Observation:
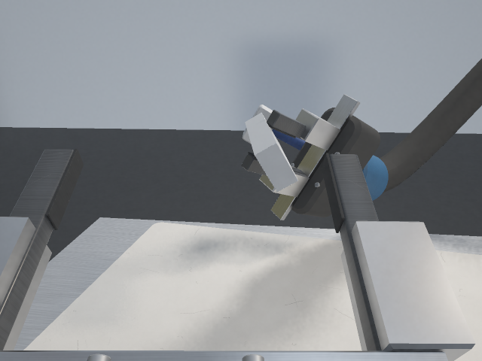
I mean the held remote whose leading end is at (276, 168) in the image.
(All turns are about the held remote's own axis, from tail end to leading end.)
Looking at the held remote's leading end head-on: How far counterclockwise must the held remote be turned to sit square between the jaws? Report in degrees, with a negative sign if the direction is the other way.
30

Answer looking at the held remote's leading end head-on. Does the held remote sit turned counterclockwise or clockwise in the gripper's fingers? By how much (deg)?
clockwise, 30 deg
